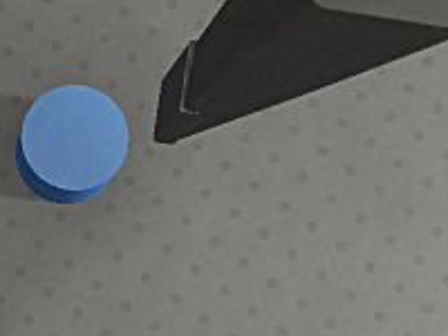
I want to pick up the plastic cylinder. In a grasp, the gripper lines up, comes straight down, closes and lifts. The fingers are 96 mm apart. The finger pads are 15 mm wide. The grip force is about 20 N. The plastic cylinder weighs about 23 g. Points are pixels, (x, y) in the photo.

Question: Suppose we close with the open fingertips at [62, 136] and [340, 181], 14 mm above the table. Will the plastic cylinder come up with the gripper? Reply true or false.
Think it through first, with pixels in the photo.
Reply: Way in: a finger hits the plastic cylinder at [45, 149].
Answer: false
